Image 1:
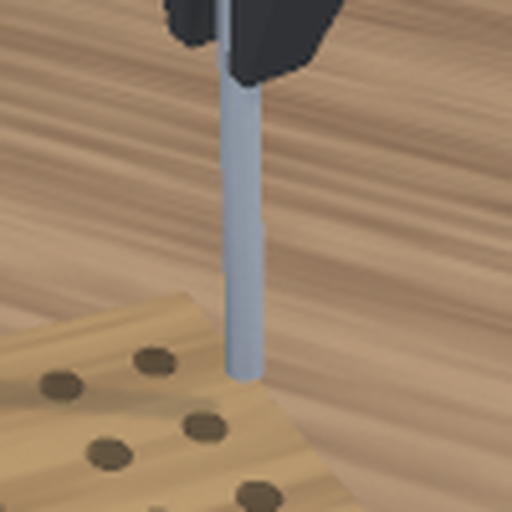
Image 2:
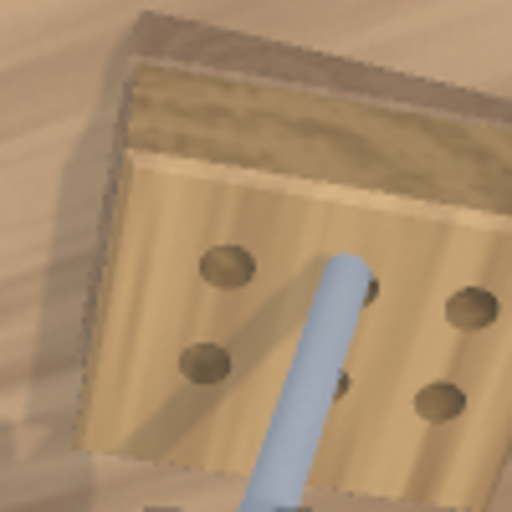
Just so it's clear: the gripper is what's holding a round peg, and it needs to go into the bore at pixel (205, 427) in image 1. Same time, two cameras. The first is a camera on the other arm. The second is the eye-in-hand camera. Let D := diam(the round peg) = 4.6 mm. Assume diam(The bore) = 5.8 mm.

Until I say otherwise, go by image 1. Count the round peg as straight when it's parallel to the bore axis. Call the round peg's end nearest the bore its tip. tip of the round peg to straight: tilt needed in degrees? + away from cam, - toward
+8°
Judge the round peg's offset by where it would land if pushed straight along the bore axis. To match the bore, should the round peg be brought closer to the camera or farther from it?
Closer
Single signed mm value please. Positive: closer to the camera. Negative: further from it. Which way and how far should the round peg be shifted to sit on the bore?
5
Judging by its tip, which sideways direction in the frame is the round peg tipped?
Right
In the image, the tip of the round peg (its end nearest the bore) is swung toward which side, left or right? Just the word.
right
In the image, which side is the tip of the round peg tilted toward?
Right
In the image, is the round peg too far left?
No
